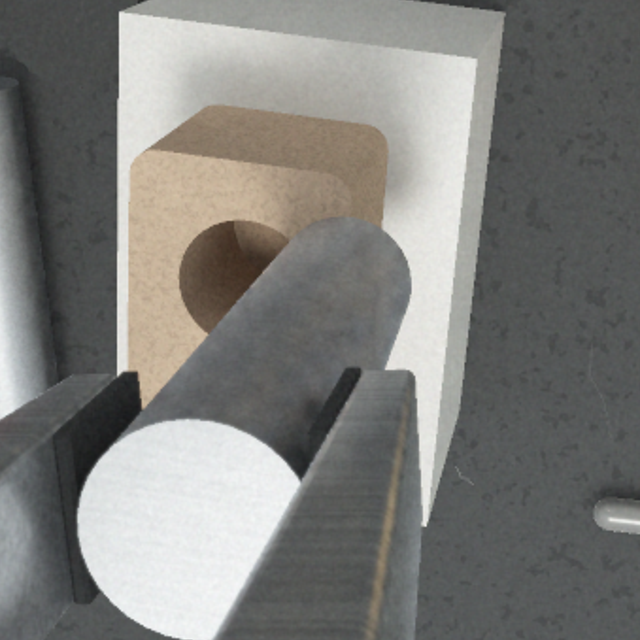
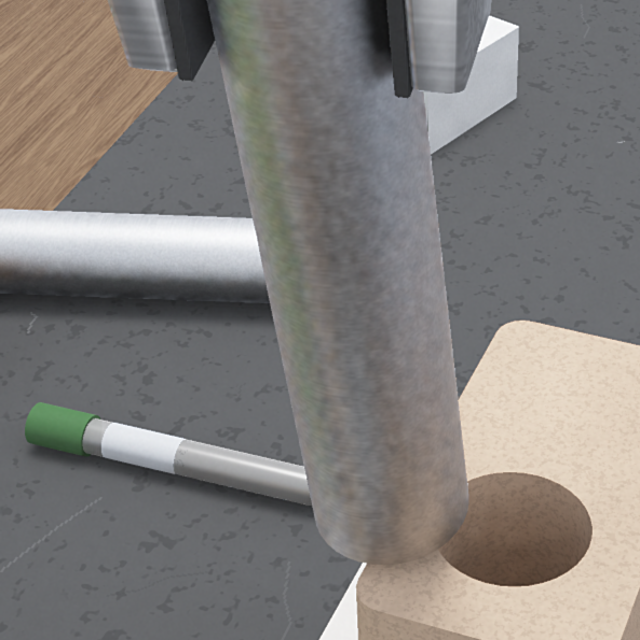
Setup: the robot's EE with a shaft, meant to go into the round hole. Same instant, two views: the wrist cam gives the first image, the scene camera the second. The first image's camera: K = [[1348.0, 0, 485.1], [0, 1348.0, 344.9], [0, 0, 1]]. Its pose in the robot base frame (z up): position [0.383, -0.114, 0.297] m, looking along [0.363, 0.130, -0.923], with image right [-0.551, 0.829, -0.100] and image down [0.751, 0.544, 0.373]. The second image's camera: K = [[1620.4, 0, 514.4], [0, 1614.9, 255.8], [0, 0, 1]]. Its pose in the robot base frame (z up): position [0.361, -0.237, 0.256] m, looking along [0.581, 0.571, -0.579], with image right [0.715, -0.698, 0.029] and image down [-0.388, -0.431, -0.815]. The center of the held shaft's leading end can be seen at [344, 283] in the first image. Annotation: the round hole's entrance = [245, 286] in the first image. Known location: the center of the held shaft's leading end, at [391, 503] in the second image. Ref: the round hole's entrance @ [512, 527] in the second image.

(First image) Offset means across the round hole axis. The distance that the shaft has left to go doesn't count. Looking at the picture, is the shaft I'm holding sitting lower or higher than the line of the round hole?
higher
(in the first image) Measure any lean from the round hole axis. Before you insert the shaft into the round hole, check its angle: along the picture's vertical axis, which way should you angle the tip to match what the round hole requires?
Up
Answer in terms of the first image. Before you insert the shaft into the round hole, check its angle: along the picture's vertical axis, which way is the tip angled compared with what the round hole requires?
Down
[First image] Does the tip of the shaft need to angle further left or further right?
Further right
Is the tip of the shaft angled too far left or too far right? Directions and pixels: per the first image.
Too far left
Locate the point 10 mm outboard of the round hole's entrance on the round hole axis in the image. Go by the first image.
[229, 307]
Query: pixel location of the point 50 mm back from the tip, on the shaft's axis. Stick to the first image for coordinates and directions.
[290, 375]
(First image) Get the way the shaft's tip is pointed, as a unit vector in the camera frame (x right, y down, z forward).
[0.04, -0.27, 0.96]
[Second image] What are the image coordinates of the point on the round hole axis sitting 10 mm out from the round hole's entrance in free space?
[514, 475]
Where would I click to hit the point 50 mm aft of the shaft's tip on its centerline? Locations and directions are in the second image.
[348, 231]
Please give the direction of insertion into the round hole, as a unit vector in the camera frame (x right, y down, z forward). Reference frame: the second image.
[-0.03, 0.81, 0.58]
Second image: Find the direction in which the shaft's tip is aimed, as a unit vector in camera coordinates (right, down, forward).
[0.06, 0.76, 0.65]
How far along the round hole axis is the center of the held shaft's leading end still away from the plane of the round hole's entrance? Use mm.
2.5 mm
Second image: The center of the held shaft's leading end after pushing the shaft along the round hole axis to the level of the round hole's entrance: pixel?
[392, 516]
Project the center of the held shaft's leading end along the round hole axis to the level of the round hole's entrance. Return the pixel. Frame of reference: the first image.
[347, 278]
